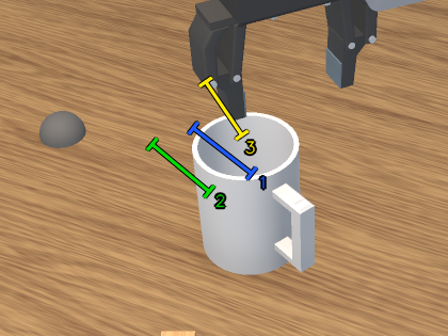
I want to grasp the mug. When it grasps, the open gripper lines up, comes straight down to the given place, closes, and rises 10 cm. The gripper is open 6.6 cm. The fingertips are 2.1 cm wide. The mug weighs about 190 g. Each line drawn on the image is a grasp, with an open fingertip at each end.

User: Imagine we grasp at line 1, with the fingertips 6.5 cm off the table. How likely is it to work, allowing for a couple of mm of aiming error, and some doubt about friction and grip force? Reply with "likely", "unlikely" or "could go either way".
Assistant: likely
